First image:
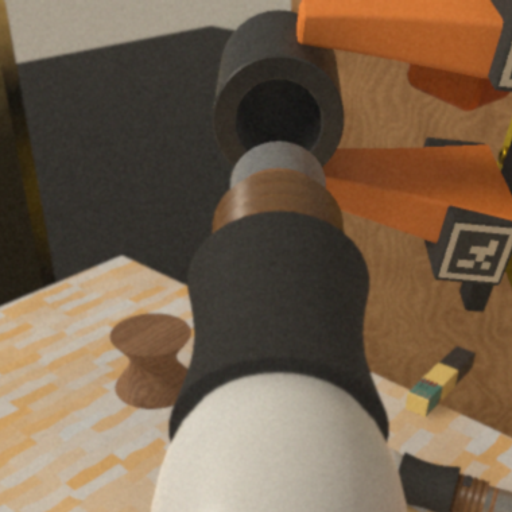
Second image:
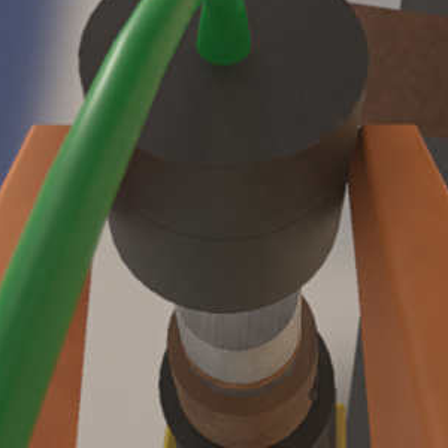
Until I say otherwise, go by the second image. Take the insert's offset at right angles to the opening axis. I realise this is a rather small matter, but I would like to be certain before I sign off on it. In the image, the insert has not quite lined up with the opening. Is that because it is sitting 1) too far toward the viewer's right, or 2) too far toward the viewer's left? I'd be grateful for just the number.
1
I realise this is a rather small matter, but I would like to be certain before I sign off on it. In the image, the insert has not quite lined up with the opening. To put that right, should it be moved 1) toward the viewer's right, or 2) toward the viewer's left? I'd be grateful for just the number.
2
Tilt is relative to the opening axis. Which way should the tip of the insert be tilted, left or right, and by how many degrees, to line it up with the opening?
Right, 3 degrees
